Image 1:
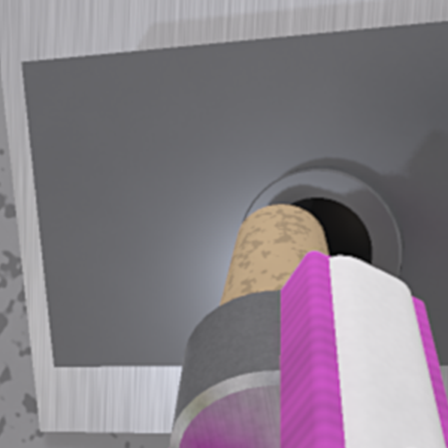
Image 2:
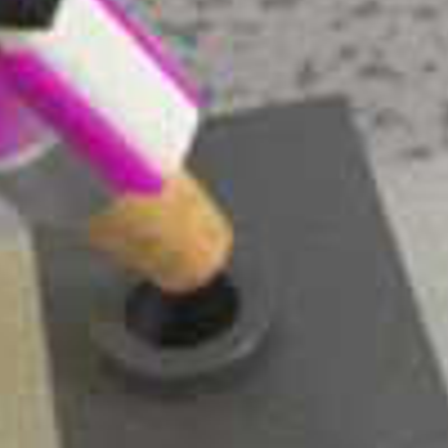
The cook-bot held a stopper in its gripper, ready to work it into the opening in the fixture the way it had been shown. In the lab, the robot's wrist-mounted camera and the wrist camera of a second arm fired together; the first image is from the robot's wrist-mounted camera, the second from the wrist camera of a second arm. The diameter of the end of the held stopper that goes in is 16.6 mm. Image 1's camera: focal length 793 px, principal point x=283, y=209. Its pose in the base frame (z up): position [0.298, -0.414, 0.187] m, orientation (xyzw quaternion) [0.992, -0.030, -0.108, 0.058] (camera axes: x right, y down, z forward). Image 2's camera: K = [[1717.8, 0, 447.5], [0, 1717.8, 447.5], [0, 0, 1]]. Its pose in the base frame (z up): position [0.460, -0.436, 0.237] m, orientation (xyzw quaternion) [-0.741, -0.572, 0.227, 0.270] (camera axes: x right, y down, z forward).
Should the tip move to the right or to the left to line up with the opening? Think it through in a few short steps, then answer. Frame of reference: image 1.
Tip at x=280, y=242, opening at x=317, y=251
Gap along the axis ≈ 6.6 mm
Pushed straight in, it lands at x=289, y=235
Its miss has a component of 28.3 px to the left
Scale that way ≈ 6.23 px/mm
Offset = 28.3 / 6.23 = 4.5 mm
Answer: Right

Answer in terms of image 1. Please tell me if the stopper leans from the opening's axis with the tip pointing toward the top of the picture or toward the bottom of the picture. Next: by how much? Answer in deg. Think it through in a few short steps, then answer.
Tip at x=280, y=242
30 mm back along its center line: x=279, y=382
If it were straight, that would be at x=224, y=285
The difference has a component of 101.4 px toward the bottom of the picture
At about 8.42 px/mm, that's 101.4 / 8.42 = 12.0 mm
Its rear end leans asin(12.0 / 30) = 24° that way, so its tip points toward the top of the picture
Answer: 24° up

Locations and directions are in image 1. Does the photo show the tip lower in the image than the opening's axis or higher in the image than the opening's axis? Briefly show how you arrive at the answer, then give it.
Tip at x=280, y=242, opening at x=317, y=251
Gap along the axis ≈ 6.6 mm
Pushed straight in, it lands at x=289, y=235
Its miss has a component of 14.7 px toward the top of the picture
Scale that way ≈ 6.25 px/mm
Offset = 14.7 / 6.25 = 2.4 mm
Answer: Higher
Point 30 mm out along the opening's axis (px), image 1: x=276, y=294
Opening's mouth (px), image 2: x=181, y=307
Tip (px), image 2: x=189, y=250
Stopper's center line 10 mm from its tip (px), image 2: x=152, y=215
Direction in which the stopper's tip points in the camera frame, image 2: [0.39, 0.39, 0.84]
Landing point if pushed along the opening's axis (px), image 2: x=195, y=283

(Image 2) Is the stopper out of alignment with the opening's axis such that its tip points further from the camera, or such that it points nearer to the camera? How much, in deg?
11° further

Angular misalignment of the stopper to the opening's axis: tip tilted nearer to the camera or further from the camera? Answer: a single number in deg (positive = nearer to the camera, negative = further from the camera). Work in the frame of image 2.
-11
